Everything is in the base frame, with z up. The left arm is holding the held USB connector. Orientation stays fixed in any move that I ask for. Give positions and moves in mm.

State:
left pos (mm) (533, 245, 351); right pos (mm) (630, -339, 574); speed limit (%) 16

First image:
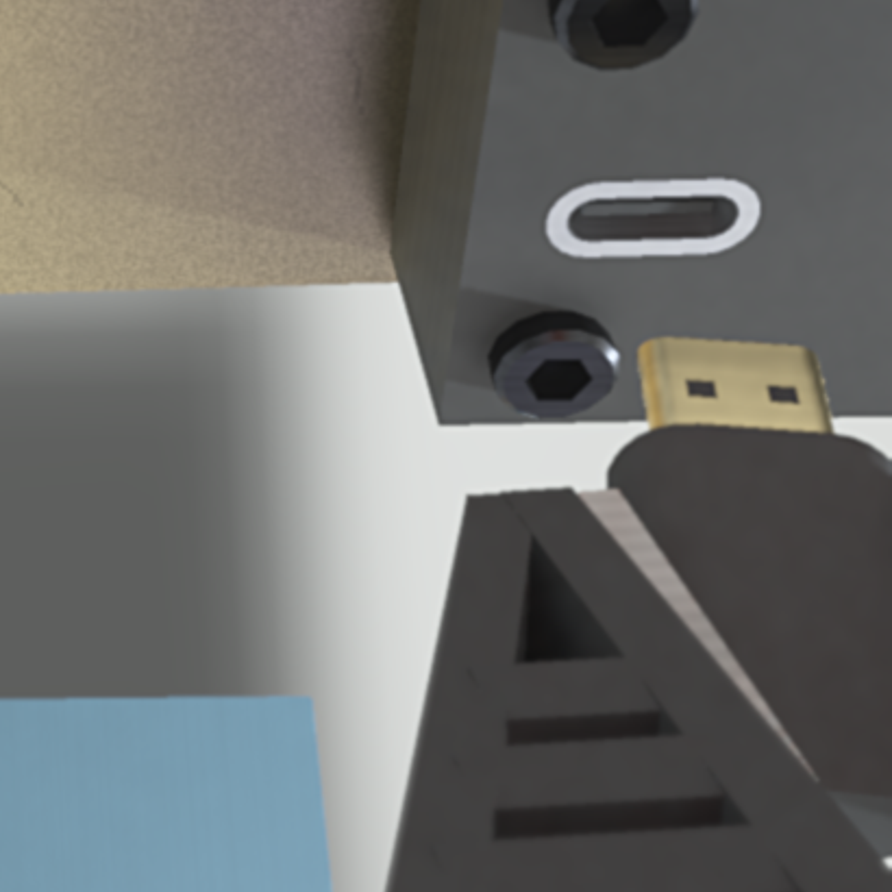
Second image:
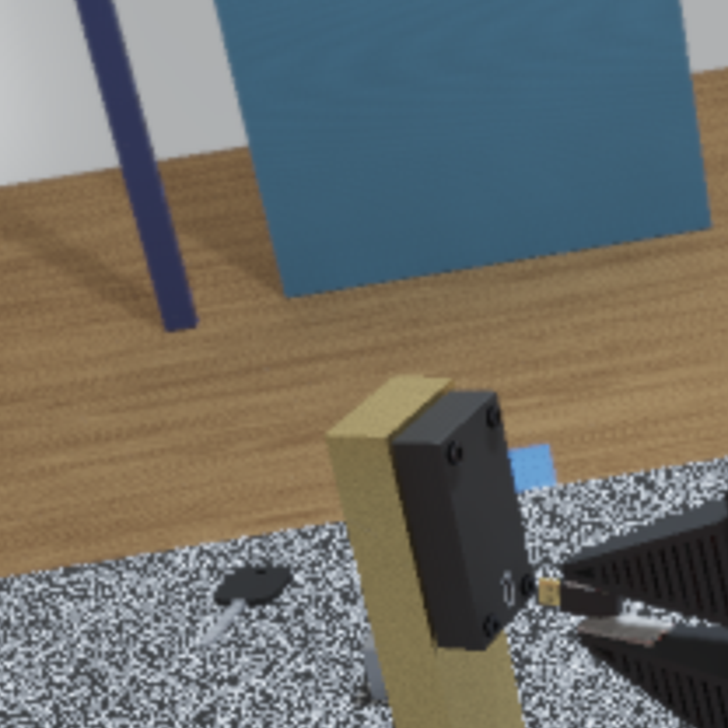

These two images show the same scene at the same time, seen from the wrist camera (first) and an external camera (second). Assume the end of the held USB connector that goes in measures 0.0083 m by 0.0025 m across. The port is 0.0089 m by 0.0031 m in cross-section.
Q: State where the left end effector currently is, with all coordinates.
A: (533, 245, 351)
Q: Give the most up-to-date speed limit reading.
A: 16%
